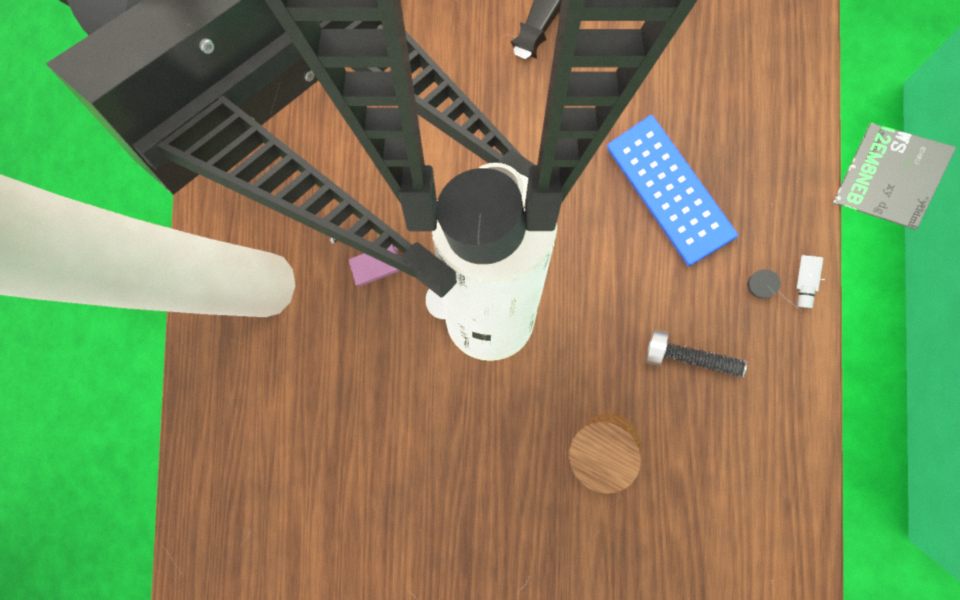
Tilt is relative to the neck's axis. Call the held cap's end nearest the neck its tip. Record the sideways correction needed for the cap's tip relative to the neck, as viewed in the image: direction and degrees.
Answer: Left, 9°
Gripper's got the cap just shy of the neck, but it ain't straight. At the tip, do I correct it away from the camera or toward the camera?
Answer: Toward
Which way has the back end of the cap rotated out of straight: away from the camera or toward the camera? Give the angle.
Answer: Toward the camera, 3°
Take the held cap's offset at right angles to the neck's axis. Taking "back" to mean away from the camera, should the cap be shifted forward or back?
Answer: back
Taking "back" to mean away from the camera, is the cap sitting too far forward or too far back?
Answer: too far forward
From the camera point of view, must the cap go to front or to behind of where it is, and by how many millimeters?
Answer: To behind, 15.8 mm
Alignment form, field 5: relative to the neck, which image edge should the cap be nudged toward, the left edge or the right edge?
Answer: Right edge
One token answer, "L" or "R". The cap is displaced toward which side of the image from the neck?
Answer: L
